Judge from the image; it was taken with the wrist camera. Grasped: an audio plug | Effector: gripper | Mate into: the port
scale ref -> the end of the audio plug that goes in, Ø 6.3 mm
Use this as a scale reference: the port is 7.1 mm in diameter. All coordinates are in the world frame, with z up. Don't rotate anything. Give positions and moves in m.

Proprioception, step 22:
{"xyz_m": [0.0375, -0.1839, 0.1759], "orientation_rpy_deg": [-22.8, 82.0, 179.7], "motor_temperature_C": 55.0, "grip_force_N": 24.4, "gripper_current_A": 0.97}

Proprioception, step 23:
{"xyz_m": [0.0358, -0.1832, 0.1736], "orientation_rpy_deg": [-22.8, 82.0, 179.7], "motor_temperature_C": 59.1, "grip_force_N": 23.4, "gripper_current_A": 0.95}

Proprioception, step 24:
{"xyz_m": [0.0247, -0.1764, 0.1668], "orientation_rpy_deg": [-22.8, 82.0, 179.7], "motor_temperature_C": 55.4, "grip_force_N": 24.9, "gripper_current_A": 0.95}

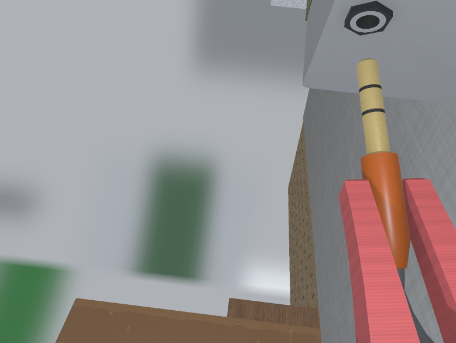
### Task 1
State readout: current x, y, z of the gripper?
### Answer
[0.0247, -0.1764, 0.1668]
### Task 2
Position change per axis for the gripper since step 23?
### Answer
[-0.0111, 0.0068, -0.0068]
